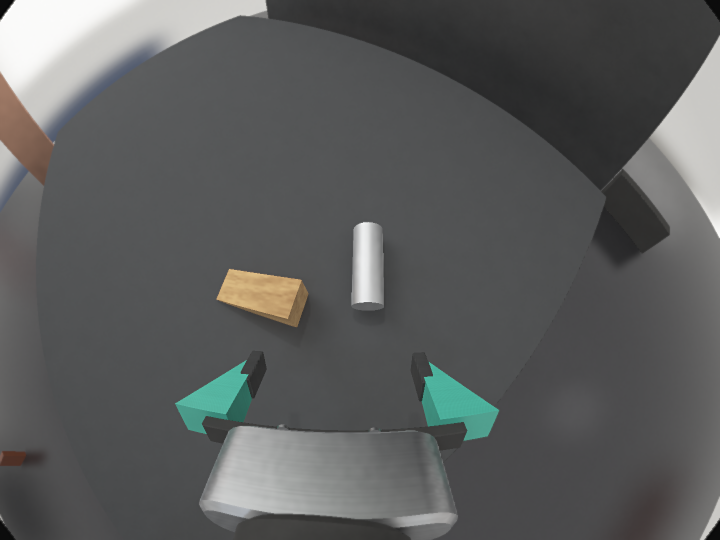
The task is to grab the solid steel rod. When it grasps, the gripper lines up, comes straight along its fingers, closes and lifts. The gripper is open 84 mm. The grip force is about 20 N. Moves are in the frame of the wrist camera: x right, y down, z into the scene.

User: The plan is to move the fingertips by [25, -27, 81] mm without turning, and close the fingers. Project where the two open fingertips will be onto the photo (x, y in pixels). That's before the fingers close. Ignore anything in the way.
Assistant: [325, 300] and [423, 299]

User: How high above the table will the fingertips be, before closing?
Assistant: 9 mm

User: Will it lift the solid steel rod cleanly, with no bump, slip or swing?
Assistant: Yes.

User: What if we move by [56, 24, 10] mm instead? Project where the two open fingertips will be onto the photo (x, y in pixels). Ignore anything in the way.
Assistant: [361, 393] and [487, 383]

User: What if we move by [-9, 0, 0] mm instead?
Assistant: [251, 359] and [396, 362]
